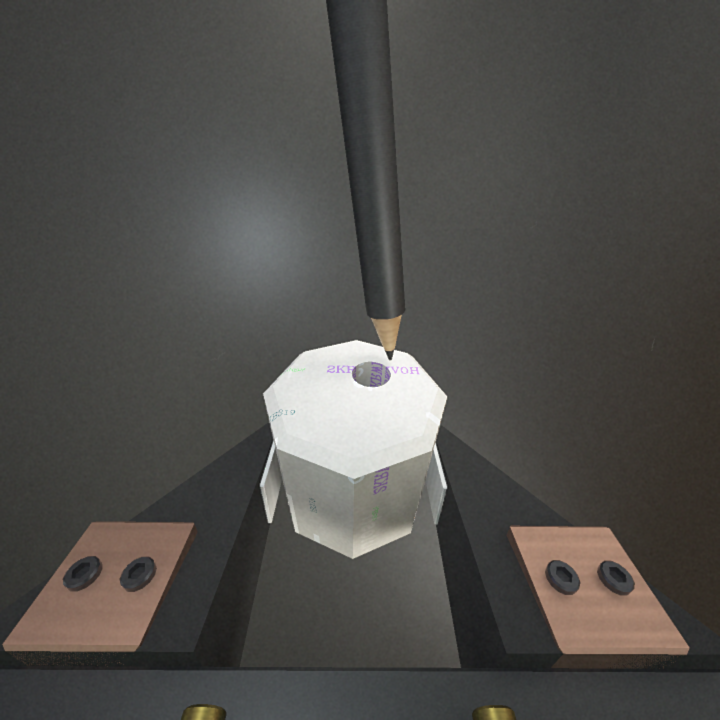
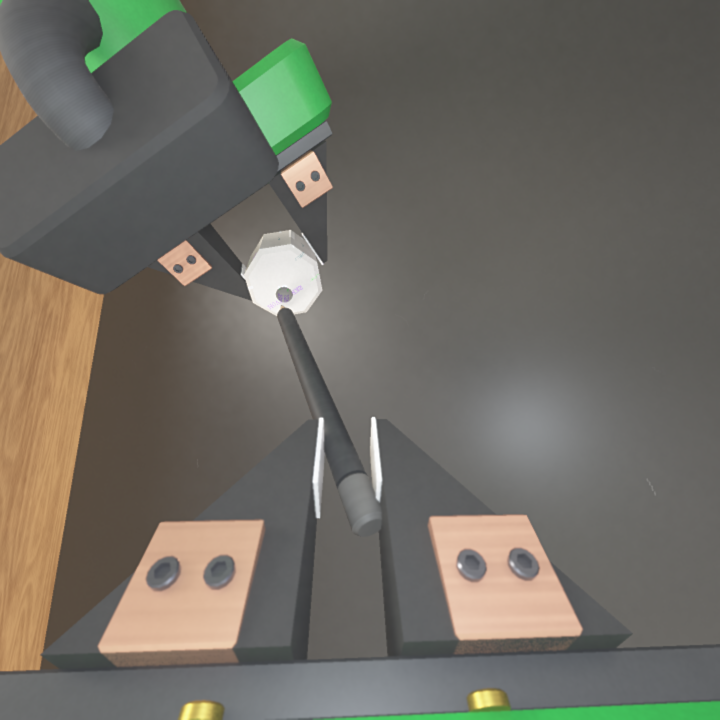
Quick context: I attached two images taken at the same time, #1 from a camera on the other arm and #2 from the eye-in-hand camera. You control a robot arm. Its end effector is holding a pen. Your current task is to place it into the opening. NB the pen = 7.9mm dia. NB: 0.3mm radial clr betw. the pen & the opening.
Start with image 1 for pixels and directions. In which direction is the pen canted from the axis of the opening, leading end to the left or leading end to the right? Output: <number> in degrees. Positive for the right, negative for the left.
9.1

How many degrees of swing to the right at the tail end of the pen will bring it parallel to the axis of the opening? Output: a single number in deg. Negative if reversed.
9.1

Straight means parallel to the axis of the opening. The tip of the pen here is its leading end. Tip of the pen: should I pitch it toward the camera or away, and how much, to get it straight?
Away, 4.4°

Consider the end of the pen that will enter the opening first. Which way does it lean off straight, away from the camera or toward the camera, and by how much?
Toward the camera, 4.4°

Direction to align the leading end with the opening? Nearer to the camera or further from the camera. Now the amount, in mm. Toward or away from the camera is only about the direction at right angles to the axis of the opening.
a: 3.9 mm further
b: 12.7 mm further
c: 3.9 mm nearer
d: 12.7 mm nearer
c

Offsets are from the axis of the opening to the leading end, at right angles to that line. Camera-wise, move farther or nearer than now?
Nearer
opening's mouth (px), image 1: (371, 373)
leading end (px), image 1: (390, 359)
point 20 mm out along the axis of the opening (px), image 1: (376, 289)
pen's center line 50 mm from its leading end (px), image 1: (362, 64)
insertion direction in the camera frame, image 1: [-0.02, 0.79, 0.61]
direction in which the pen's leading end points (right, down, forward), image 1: [0.13, 0.84, 0.53]
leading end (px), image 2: (281, 305)
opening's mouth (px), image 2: (284, 294)
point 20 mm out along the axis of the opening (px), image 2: (283, 311)
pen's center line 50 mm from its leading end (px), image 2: (301, 355)
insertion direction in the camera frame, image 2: [-0.18, -0.53, 0.83]
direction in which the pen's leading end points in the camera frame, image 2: [-0.35, -0.51, 0.79]
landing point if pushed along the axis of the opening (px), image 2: (281, 304)
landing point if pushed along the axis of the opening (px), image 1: (389, 364)

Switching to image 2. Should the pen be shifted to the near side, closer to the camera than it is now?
Yes

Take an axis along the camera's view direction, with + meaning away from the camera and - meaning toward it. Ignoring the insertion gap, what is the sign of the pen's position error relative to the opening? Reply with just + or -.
+
